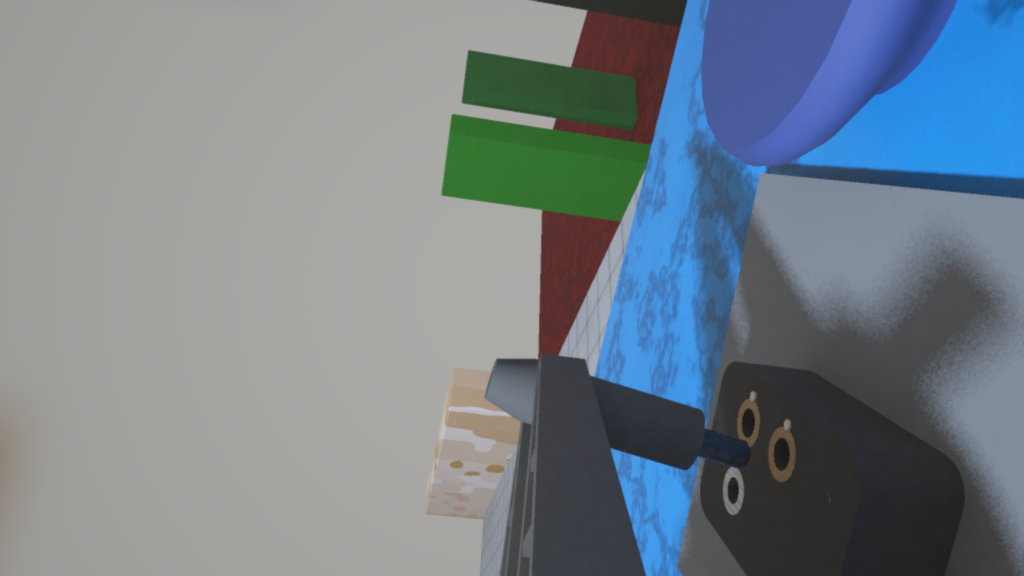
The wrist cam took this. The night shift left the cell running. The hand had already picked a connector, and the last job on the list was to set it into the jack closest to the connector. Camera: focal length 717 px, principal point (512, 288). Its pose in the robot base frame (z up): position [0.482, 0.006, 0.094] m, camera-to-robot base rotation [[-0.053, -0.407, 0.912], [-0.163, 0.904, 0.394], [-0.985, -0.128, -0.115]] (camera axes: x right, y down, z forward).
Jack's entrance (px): (781, 454)
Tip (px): (745, 455)
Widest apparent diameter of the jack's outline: 33 px
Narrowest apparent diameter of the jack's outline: 16 px
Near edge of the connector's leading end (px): (750, 456)
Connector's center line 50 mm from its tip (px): (493, 379)
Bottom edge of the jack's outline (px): (781, 470)
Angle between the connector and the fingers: 99.3°
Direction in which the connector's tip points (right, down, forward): [0.95, 0.30, 0.06]
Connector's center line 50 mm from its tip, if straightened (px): (484, 427)
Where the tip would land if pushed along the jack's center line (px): (781, 459)
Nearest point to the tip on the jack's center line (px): (745, 450)

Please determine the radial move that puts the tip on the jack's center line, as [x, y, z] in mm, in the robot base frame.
[0.5, -0.9, 0.0]

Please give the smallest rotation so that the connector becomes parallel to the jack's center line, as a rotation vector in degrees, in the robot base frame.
[-8, -7, 0]

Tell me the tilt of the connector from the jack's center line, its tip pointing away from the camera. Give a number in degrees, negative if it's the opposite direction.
-0.9

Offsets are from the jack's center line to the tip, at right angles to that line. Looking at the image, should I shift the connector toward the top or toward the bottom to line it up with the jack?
Shift it toward the top of the image.

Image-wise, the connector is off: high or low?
Low

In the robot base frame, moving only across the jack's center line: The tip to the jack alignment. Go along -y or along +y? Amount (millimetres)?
-y, 1 mm

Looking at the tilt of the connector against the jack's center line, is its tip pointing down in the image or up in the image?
Down

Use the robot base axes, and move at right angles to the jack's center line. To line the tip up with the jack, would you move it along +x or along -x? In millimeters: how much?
+x, 1 mm
